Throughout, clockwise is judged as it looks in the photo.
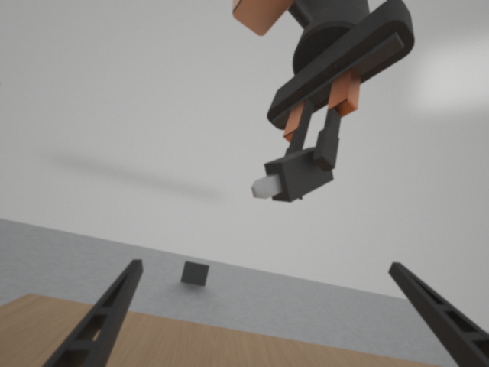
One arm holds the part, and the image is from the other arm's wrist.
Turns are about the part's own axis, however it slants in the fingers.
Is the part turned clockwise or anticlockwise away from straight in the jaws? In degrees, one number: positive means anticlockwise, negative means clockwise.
-15
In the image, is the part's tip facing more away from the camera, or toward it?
Toward
